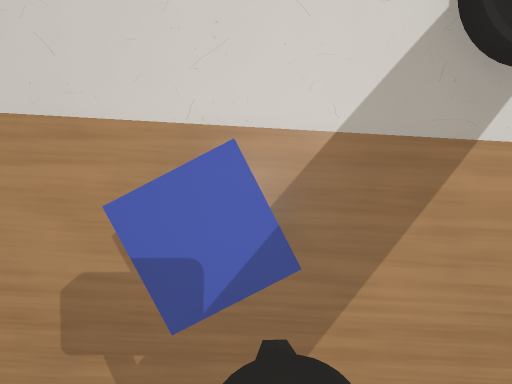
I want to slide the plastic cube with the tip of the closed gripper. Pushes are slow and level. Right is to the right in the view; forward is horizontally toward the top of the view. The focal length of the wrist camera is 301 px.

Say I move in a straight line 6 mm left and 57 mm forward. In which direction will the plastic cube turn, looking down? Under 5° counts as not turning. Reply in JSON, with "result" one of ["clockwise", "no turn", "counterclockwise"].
{"result": "counterclockwise"}

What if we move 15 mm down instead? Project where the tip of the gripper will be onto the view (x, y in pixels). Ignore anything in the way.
(272, 330)

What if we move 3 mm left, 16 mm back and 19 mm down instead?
(267, 353)

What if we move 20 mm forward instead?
(274, 308)
